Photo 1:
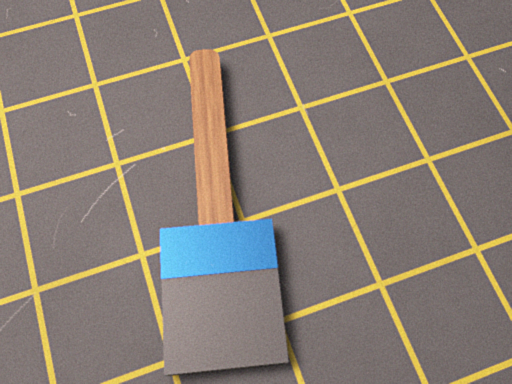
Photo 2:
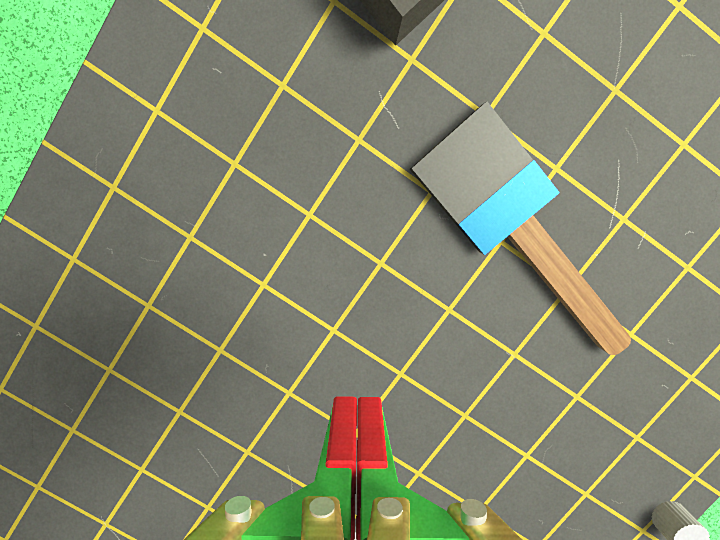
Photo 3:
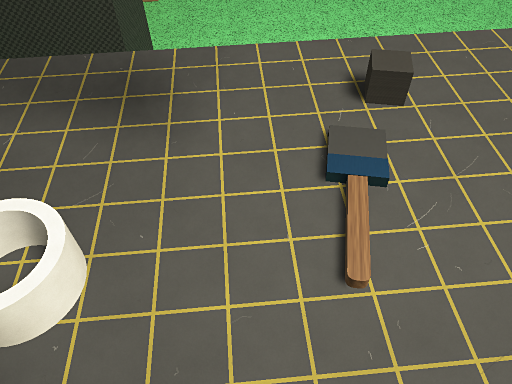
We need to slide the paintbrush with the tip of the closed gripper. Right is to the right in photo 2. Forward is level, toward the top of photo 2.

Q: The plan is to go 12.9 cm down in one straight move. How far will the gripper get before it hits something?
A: All the way
